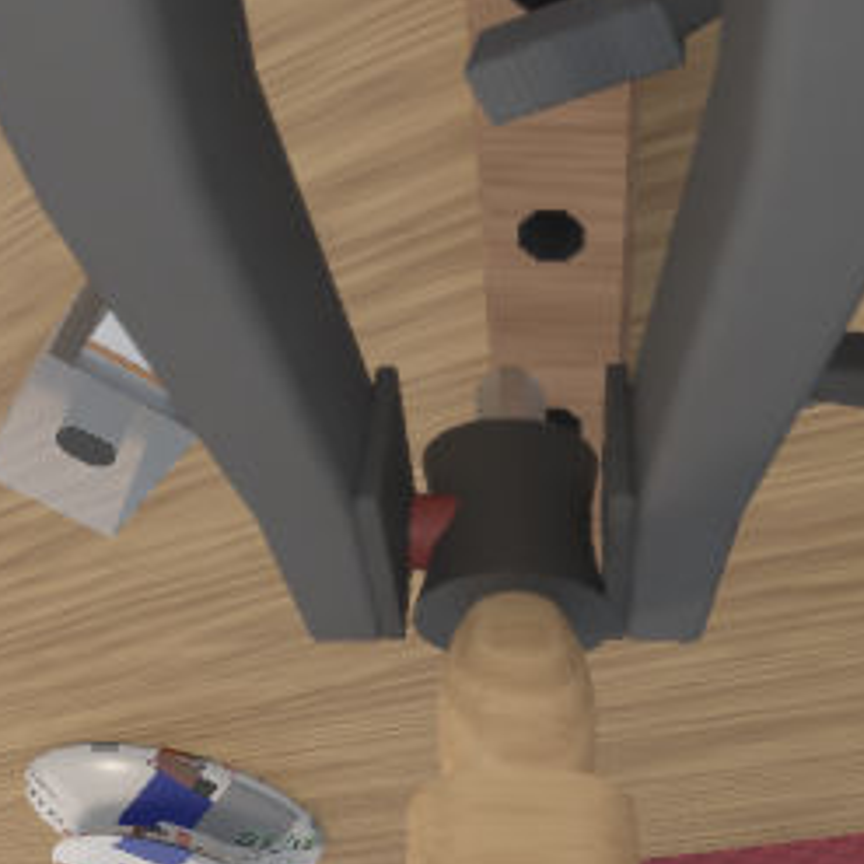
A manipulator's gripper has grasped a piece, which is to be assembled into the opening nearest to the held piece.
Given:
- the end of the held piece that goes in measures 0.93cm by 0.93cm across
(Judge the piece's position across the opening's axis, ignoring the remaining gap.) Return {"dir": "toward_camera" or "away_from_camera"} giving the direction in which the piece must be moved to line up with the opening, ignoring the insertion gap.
{"dir": "toward_camera"}
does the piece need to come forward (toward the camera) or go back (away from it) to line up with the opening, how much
forward, 1.8 mm
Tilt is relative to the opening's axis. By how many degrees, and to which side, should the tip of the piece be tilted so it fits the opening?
5° to the right
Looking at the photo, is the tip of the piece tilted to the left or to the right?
To the left.
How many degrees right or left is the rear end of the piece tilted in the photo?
5° right.
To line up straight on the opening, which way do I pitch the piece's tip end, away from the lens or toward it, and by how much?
Toward the lens, 7°
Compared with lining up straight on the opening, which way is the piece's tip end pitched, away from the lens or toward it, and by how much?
Away from the lens, 7°
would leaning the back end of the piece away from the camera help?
yes
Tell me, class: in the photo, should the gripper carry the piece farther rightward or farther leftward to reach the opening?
It should carry it farther rightward.
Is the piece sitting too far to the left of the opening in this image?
Yes
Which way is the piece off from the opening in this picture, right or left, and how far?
Left, 3.5 mm
